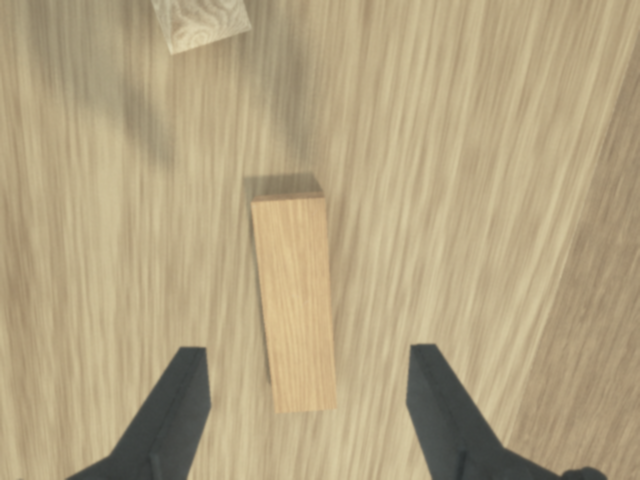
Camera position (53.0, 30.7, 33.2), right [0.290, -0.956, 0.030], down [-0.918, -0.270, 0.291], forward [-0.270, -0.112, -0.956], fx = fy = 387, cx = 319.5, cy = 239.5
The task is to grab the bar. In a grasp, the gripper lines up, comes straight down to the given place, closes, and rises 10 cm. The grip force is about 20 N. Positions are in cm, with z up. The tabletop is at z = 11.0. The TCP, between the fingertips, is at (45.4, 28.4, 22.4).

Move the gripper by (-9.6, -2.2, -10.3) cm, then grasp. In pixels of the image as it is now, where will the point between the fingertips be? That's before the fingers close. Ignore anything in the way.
(299, 404)

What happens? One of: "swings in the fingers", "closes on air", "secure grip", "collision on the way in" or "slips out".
secure grip
